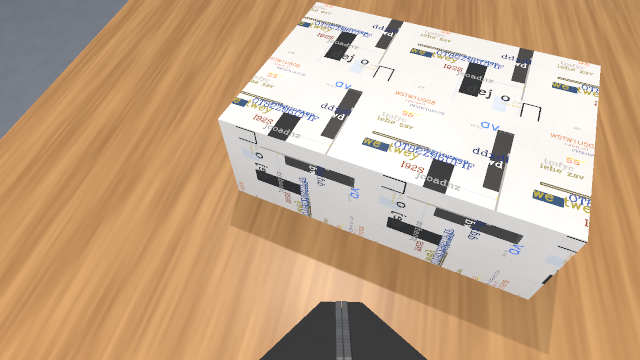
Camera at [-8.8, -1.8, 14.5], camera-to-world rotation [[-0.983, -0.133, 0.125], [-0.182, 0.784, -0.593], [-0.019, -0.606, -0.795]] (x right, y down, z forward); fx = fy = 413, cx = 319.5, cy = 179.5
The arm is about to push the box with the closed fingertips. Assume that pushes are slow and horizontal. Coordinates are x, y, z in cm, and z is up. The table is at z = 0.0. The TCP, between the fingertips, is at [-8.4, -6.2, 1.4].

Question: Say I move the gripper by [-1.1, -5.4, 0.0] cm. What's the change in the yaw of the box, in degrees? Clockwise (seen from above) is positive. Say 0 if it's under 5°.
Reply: 0
